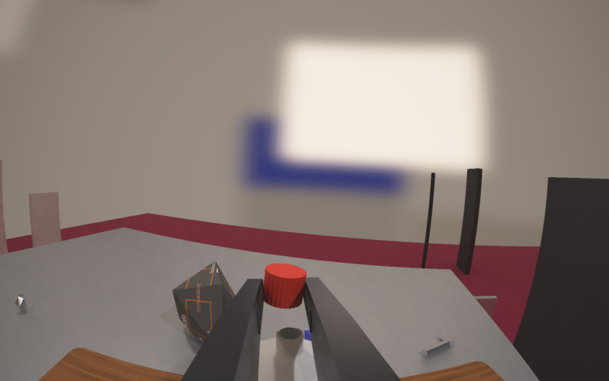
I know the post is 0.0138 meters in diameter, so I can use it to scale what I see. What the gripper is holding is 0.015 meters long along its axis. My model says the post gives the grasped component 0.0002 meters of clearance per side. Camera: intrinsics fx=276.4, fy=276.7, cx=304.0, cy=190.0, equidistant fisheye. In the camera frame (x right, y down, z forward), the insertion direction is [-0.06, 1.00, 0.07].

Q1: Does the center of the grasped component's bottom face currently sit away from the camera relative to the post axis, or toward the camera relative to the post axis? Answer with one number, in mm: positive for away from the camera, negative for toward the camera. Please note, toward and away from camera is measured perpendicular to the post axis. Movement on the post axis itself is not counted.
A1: +2.0
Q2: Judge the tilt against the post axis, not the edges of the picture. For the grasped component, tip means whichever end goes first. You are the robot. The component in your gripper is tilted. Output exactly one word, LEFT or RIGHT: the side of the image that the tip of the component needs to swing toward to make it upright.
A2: RIGHT
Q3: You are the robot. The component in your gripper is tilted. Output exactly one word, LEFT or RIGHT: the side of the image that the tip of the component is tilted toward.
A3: LEFT
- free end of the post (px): [290, 333]
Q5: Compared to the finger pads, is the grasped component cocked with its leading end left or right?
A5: left
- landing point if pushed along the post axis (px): [281, 330]
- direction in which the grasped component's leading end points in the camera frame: [-0.14, 0.99, 0.06]
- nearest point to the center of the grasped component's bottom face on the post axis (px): [291, 301]
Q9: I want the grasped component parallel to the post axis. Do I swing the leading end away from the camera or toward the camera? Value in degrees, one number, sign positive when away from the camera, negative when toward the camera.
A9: +0.1
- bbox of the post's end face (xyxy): [276, 326, 303, 340]
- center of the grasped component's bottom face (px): [282, 299]
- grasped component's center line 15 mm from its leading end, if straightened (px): [283, 270]
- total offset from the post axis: 4.9 mm
